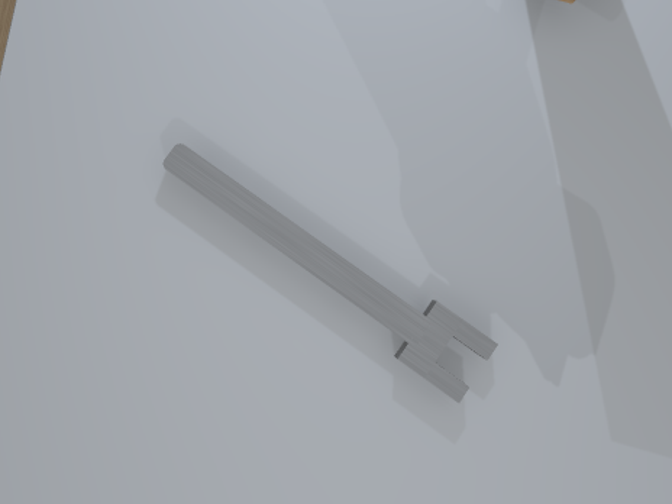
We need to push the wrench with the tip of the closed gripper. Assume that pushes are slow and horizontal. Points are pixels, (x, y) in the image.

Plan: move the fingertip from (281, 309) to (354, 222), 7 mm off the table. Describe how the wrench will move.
It slides, and turns clockwise by about 25° (seen from above).
